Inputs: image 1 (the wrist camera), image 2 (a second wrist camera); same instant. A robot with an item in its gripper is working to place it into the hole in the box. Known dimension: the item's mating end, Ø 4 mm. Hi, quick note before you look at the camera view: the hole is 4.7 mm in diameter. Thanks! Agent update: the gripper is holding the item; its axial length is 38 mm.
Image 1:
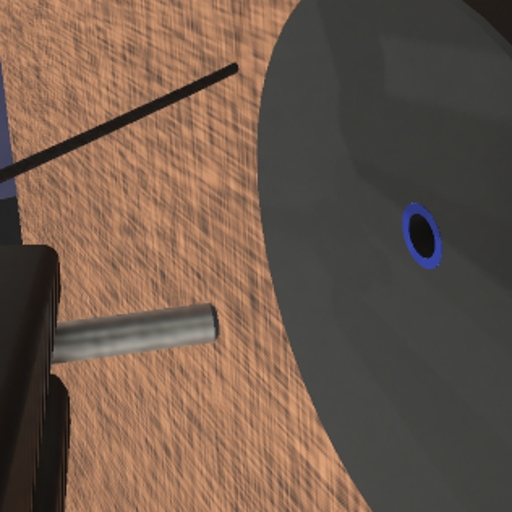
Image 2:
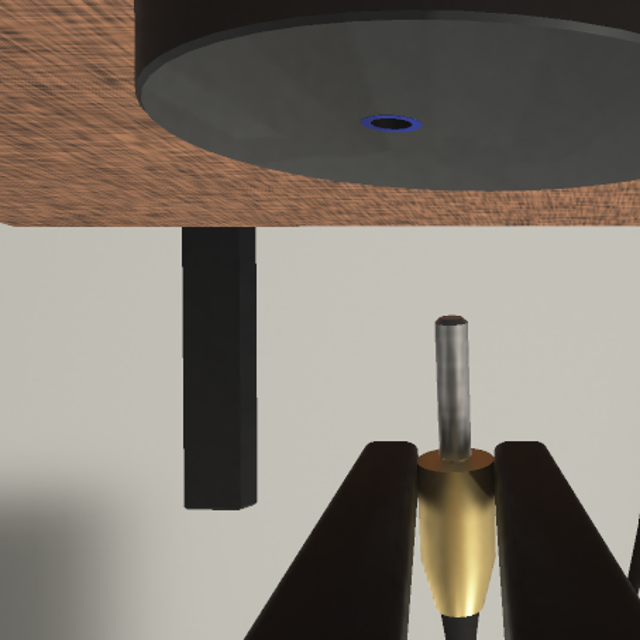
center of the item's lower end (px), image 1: x=216, y=321
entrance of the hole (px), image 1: x=421, y=235
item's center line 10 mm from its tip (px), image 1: x=120, y=334
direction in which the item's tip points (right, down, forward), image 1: [0.99, -0.11, 0.10]
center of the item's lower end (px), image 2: x=451, y=317
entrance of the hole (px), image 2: x=391, y=123
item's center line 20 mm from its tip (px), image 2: x=455, y=474
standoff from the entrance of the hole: 22 mm
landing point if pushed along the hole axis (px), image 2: x=451, y=134
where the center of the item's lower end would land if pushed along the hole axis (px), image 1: x=396, y=271

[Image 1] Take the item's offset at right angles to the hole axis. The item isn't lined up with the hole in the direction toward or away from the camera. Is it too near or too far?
Too far

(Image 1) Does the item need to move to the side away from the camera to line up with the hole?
No

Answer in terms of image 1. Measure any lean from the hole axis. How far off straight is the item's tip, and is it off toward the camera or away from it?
13°, toward the camera

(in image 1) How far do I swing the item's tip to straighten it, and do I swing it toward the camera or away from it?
13°, away from the camera

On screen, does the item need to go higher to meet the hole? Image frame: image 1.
Yes

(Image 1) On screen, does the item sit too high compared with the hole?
No

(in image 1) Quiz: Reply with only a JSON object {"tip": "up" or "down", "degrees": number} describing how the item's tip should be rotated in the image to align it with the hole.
{"tip": "up", "degrees": 7}

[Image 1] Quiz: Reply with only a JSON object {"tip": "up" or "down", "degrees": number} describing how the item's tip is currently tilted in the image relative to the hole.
{"tip": "down", "degrees": 7}

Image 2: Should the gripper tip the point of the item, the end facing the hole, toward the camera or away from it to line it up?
Away from it

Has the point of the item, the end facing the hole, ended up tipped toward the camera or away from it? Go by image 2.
Toward the camera

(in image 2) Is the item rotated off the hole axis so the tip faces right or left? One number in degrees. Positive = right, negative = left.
-2

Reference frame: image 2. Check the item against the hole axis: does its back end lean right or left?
right

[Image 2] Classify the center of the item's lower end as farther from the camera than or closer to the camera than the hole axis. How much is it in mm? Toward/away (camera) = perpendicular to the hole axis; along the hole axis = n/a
4 mm farther

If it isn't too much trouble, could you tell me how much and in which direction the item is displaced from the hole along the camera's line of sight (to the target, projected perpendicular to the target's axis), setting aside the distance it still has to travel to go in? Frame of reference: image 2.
4 mm away from the camera
